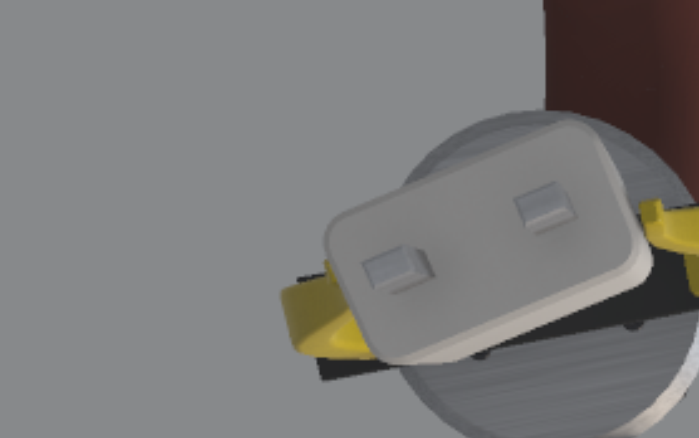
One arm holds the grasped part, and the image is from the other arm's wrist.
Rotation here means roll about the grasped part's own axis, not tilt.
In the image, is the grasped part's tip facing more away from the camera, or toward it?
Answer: toward
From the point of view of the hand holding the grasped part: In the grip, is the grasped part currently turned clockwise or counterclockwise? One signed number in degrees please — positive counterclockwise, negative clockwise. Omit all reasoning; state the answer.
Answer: -11
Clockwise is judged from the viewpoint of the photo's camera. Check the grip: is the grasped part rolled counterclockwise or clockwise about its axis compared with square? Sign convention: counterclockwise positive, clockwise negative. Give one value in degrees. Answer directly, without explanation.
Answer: 11
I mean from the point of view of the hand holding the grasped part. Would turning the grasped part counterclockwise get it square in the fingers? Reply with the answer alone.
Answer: yes
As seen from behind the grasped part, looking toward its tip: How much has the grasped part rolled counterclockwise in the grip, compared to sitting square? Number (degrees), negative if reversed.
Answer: -11
